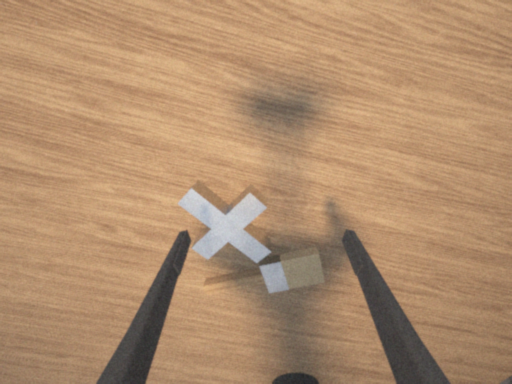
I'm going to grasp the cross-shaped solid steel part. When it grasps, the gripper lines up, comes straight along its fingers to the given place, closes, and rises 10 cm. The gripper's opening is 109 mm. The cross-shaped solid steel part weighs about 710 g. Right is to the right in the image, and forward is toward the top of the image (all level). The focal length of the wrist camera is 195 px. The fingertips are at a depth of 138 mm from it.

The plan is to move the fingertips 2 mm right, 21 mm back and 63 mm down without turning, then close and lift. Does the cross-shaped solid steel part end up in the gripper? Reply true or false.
false

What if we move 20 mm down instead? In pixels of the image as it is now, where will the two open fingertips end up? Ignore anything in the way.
[197, 220] and [333, 219]

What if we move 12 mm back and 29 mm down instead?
[202, 226] and [327, 225]

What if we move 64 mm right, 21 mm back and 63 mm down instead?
[273, 215] and [378, 215]
